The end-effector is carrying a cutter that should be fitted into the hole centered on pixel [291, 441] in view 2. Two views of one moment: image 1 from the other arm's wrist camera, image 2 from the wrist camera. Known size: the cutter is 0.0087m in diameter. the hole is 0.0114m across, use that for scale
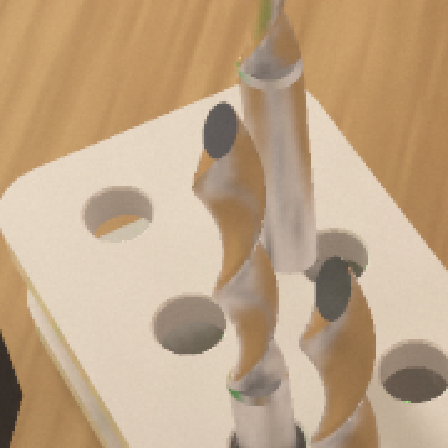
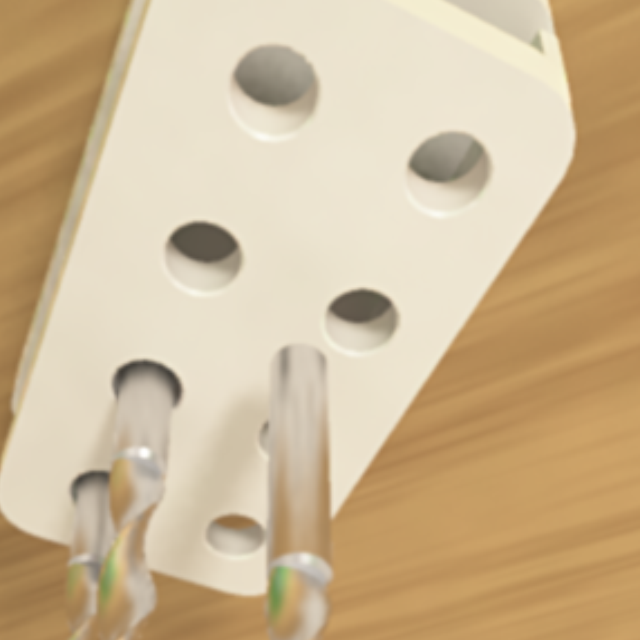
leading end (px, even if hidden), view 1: [290, 255]
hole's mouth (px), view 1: [415, 371]
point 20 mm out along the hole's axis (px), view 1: [415, 296]
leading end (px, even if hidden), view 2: [299, 363]
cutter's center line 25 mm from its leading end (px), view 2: [299, 485]
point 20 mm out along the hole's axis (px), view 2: [291, 527]
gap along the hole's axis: 10.3 mm
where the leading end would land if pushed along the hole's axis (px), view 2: [299, 318]
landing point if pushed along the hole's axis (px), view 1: [294, 294]
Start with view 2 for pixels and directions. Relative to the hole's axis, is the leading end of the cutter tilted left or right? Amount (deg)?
0 deg
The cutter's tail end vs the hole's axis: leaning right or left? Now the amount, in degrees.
0 deg
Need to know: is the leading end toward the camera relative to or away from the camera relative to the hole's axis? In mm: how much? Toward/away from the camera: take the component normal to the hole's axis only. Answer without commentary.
toward, 24.3 mm
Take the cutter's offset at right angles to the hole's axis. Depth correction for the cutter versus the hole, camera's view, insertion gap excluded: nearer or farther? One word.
farther
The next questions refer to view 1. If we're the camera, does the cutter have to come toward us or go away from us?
toward us
